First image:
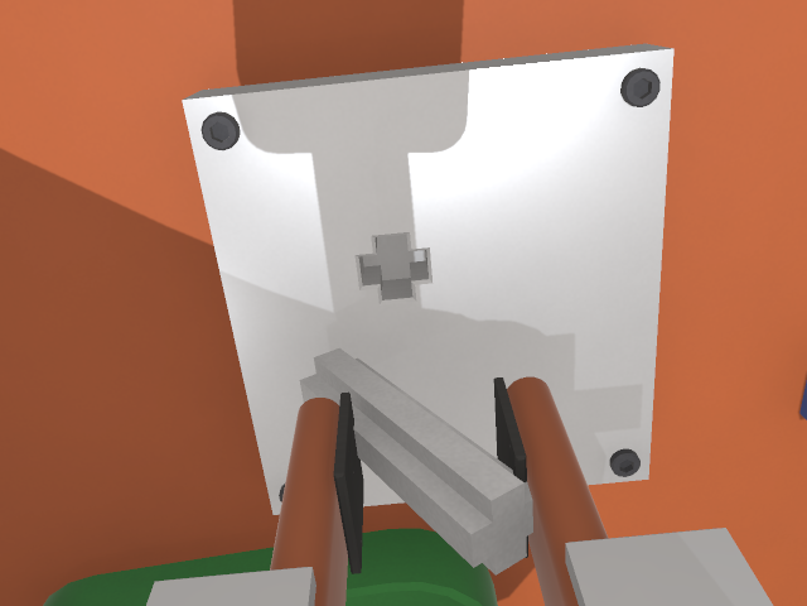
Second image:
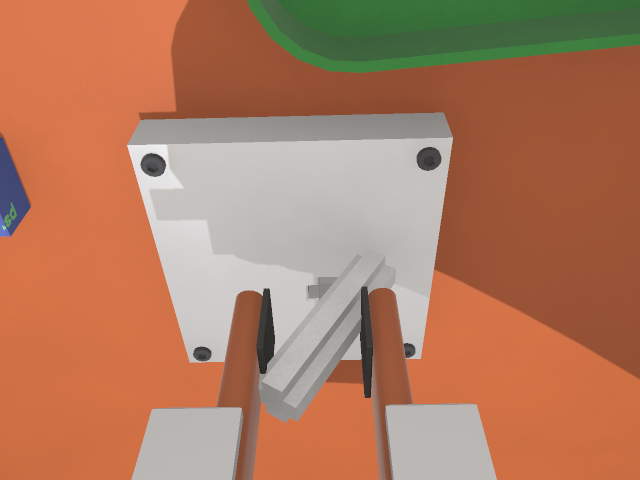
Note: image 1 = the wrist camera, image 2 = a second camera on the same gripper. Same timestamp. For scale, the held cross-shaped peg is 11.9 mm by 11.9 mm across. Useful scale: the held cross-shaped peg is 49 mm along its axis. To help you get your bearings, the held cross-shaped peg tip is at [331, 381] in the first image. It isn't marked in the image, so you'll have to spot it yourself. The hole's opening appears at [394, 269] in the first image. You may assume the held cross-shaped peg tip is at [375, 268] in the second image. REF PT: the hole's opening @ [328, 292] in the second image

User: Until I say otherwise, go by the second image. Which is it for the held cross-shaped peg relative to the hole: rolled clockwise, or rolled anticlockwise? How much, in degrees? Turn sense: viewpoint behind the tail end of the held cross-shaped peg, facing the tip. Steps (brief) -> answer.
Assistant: Across its tip, its midline runs from [357, 261] to [395, 275]
Matched to the hole, that would run from [357, 261] to [395, 275]
So it's rolled about 0°
Final answer: 0°
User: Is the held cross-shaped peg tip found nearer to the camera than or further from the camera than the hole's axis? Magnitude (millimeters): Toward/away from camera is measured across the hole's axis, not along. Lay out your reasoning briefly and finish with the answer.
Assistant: The second image: tip at [375, 268], hole at [328, 292]
The first image: tip at [331, 381], hole at [394, 269]
Let g be the gap along the axis, d the offset away from the second image's camera, and s the offset to the right in the second image
s ≈ 14.4 mm
In the second image it looks -6.6 mm out along the axis: 0.71 g + 0.7 d - 0.04 s = -6.6
In the first image it looks 20.0 mm out along the axis: 0.36 g - 0.93 d + 0.11 s = 20.0
Solving: g = 8.0 mm, d = -16.7 mm
Final answer: Nearer, 16.7 mm
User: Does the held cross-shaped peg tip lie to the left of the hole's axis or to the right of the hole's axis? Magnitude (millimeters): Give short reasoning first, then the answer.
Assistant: Tip at [375, 268], hole at [328, 292]
Gap along the axis ≈ 8.0 mm
Pushed straight in, it lands at [373, 249]
Its miss has a component of 48.1 px to the right
Scale that way ≈ 3.35 px/mm
Offset = 48.1 / 3.35 = 14.4 mm
Final answer: Right, 14.4 mm
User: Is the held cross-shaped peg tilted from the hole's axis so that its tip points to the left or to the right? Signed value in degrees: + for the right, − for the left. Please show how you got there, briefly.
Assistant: Tip at [375, 268]
30 mm back along its center line: [319, 342]
If it were straight, that would be at [385, 355]
The difference has a component of 65.2 px to the left
At about 4.19 px/mm, that's 65.2 / 4.19 = 15.6 mm
Its tail end leans asin(15.6 / 30) = 31° that way, so its tip points to the right
Final answer: 31
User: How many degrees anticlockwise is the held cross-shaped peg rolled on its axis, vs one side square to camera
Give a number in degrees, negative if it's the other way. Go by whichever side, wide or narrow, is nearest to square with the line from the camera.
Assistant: 24
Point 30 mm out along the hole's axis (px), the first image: [397, 344]
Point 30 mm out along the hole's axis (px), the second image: [329, 373]
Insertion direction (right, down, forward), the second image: [0.00, -0.64, 0.77]
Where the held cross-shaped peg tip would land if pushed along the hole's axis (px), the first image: [334, 360]
